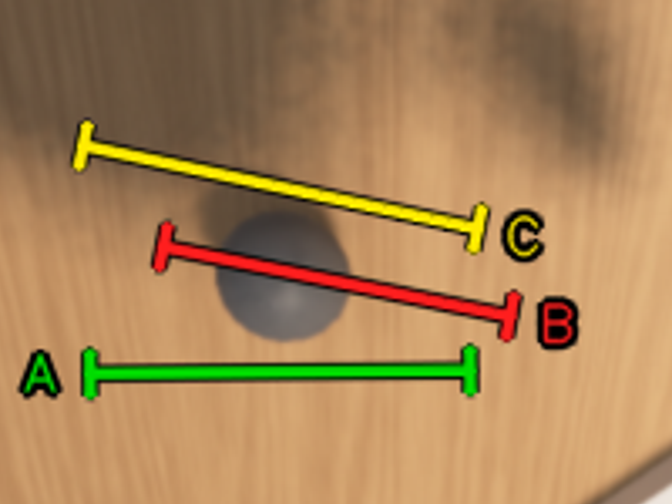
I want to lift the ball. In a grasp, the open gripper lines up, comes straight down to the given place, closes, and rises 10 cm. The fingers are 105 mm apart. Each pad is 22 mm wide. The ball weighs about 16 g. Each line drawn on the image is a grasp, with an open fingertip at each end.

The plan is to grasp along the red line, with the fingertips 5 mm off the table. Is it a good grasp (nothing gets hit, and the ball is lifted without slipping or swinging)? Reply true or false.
true
